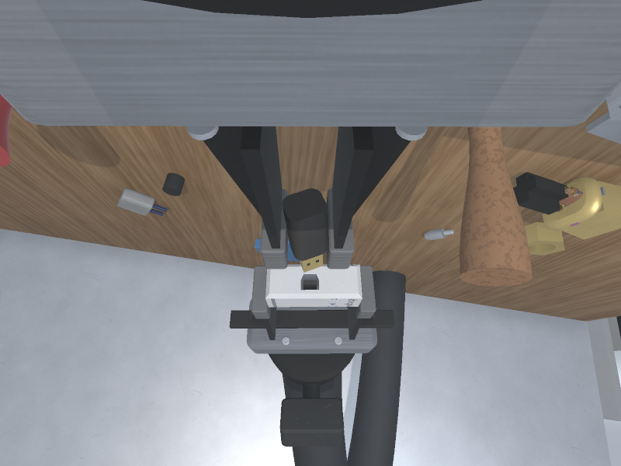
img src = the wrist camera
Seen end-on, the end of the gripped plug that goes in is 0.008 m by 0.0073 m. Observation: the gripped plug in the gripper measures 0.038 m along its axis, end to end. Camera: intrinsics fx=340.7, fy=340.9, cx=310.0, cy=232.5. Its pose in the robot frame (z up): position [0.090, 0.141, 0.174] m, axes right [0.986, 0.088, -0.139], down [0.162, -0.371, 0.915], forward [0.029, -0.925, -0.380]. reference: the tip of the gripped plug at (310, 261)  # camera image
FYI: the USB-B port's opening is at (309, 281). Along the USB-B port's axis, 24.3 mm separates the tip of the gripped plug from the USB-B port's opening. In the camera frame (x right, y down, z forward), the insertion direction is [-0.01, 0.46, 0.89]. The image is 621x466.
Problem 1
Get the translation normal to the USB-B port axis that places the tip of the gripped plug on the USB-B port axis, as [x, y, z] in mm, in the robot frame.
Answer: [0.0, 0.0, 0.0]
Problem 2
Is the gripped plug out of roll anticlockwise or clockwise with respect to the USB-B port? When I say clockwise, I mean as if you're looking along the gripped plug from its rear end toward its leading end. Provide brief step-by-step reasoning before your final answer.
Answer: Across its leading end, its midline runs from (300, 265) to (319, 258)
Matched to the USB-B port, that would run from (300, 261) to (320, 261)
So it's rolled about 20° anticlockwise
=> anticlockwise
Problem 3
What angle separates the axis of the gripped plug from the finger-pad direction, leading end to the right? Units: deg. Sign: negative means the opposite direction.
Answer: 3
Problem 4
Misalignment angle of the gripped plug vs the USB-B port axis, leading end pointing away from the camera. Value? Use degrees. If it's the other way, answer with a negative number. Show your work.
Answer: Leading end at (310, 261)
30 mm back along its center line: (305, 218)
If it were straight, that would be at (310, 225)
The difference has a component of 7.1 px further from the camera
At about 2.75 px/mm, that's 7.1 / 2.75 = 2.6 mm
Its rear end leans asin(2.6 / 30) = 5° that way, so its leading end points nearer to the camera
=> -5
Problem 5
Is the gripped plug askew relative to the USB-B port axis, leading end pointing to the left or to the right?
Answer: right
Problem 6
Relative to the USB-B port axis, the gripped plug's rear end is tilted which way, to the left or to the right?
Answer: left
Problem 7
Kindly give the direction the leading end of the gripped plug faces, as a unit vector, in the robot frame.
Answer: [0.16, -0.97, 0.16]
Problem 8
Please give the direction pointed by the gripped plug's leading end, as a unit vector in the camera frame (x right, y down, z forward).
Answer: [0.05, 0.53, 0.85]
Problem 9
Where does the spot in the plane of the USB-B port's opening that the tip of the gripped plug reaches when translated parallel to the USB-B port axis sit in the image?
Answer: (309, 281)
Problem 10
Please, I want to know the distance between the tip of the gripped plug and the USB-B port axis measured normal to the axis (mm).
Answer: 0.0
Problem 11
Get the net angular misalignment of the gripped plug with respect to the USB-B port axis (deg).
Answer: 6
